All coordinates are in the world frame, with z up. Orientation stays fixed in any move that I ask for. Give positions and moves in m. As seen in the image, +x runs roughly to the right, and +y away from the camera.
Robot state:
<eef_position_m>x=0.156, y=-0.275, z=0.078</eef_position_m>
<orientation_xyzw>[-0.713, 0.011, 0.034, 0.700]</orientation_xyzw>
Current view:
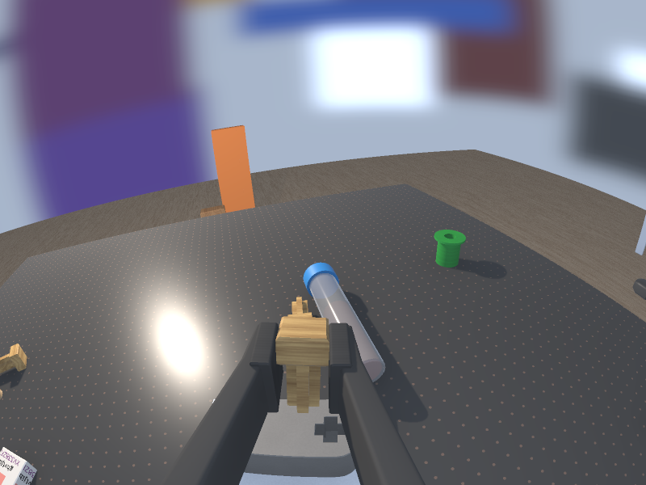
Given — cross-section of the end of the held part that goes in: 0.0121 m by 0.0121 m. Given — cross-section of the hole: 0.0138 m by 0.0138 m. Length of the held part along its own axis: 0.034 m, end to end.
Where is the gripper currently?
x=0.156, y=-0.275, z=0.078
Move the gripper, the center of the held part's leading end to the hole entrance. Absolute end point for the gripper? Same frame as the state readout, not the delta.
x=0.165, y=-0.272, z=0.053
